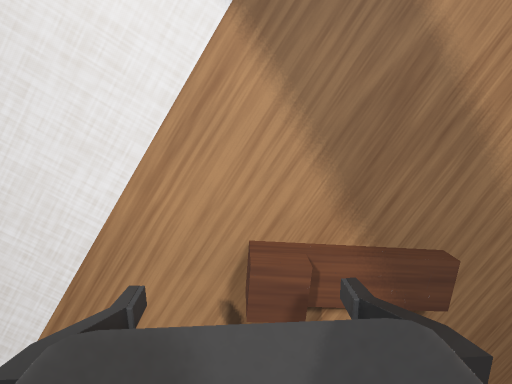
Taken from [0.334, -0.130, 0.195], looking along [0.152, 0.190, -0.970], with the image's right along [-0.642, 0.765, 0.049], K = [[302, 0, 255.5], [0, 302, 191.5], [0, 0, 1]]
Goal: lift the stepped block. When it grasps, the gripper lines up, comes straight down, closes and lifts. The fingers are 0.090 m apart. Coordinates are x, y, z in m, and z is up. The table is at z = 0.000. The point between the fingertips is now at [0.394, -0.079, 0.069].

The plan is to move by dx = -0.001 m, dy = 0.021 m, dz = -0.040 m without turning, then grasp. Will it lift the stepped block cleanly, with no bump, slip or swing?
Yes.
